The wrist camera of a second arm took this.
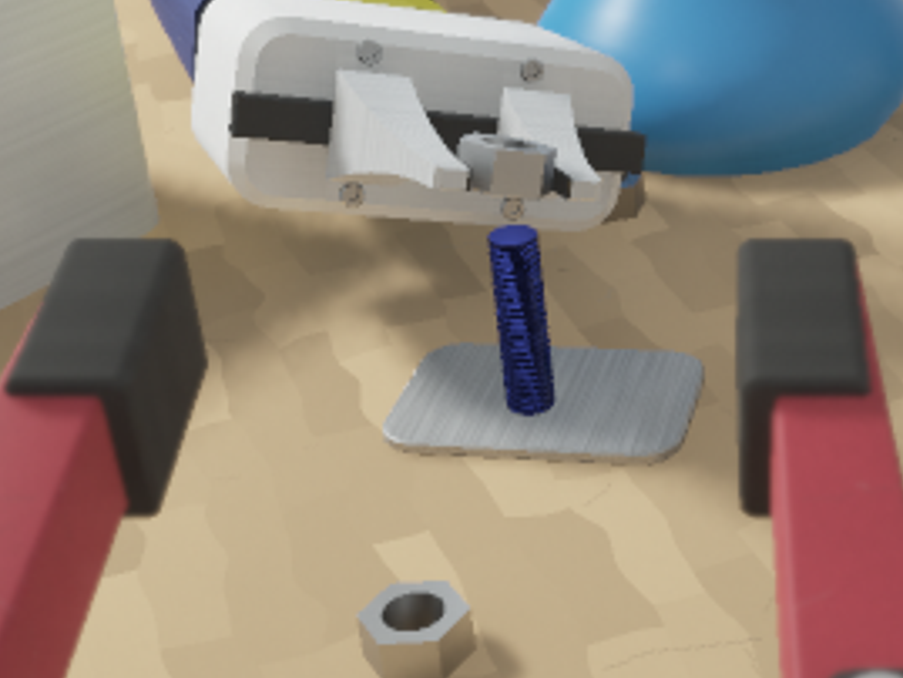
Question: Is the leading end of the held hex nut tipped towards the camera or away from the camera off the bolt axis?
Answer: Towards
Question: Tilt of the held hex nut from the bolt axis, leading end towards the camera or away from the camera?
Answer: Towards
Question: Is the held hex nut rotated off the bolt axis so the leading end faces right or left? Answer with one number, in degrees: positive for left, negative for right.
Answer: 14
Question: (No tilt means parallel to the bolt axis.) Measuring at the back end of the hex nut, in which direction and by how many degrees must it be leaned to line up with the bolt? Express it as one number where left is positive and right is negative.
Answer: +14°
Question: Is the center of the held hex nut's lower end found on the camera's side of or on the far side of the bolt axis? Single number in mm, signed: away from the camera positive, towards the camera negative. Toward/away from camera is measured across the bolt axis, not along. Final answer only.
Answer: -6.0
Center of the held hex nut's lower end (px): (503, 188)
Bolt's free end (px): (512, 234)
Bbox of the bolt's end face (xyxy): [487, 223, 537, 245]
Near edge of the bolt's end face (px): (513, 245)
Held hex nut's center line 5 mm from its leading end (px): (506, 162)
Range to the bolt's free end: 34.6 cm
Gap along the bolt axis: 12.1 mm
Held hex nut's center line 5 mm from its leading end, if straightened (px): (500, 163)
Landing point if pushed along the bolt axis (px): (509, 248)
